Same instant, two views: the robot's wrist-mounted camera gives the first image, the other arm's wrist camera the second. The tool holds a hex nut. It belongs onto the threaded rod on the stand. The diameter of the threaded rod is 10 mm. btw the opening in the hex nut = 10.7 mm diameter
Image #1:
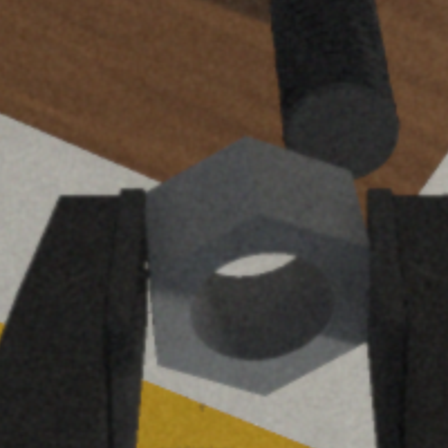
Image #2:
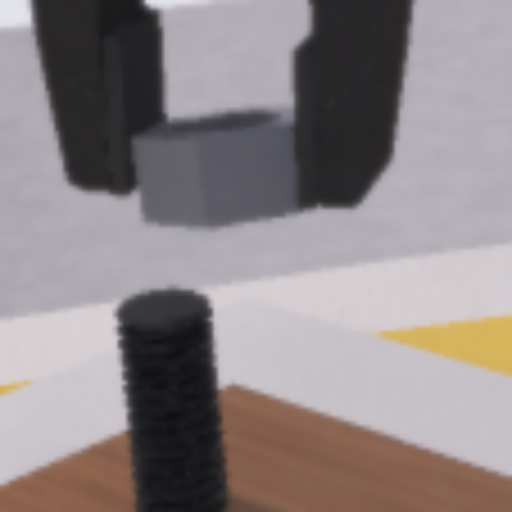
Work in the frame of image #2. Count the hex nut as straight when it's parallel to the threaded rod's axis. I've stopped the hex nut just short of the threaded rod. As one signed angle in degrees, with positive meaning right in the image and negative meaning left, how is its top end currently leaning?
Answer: -3°

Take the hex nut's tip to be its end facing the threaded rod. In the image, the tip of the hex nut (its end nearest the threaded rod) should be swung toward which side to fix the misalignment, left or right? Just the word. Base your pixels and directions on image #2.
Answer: left

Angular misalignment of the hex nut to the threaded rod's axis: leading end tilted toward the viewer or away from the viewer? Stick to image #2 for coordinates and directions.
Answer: Toward

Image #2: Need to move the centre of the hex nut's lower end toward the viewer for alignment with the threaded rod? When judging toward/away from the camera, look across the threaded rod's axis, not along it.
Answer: No

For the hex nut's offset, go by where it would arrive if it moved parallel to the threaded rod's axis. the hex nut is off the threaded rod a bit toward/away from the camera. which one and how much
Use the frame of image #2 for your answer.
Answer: toward, 1.9 mm

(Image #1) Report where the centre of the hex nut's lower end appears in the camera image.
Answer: (248, 225)

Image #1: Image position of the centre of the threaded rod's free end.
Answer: (341, 135)

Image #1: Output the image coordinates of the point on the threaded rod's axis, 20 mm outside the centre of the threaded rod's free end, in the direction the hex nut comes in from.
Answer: (365, 301)

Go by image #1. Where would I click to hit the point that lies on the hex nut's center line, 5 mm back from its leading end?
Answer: (256, 272)

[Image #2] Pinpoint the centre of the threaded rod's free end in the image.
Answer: (163, 304)

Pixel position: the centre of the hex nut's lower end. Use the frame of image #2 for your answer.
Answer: (236, 208)

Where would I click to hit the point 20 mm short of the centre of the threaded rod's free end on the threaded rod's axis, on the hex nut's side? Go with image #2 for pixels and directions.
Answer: (146, 109)

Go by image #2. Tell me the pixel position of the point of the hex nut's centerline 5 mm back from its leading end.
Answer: (229, 158)

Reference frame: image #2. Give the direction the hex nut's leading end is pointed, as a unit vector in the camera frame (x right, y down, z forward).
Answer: [0.08, 0.94, 0.33]

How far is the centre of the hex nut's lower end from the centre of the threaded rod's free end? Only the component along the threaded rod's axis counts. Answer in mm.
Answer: 9.9 mm

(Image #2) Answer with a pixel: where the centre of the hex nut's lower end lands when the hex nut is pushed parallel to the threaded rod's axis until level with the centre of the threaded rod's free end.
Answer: (243, 304)

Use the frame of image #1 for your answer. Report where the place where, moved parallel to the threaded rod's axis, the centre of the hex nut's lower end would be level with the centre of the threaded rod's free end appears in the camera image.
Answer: (243, 148)
